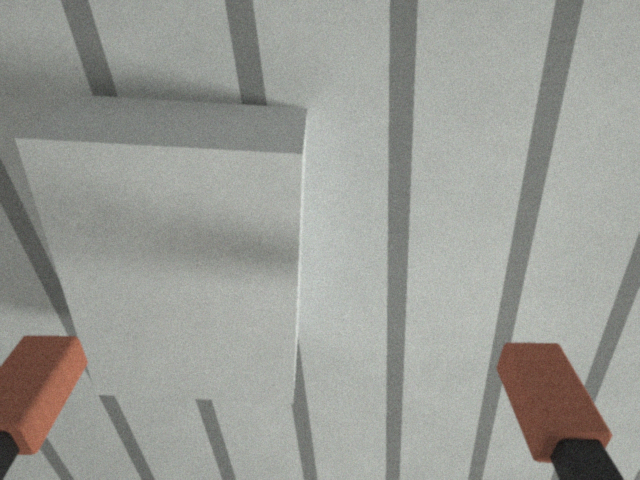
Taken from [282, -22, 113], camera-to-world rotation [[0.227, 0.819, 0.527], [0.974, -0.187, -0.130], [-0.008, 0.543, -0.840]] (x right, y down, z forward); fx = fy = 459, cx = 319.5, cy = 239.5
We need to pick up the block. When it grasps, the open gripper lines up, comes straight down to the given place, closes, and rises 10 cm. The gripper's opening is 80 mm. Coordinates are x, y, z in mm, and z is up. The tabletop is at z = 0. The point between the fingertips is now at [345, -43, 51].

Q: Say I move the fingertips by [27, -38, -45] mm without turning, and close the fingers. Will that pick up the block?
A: Yes.

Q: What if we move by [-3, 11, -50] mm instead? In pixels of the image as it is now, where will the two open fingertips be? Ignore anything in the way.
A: [193, 201] and [480, 206]

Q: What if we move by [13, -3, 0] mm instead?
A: [104, 394] and [487, 400]

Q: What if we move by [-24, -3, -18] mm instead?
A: [50, 200] and [453, 206]

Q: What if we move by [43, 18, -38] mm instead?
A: [263, 345] and [524, 349]

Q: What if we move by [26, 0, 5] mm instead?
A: [135, 454] and [509, 459]
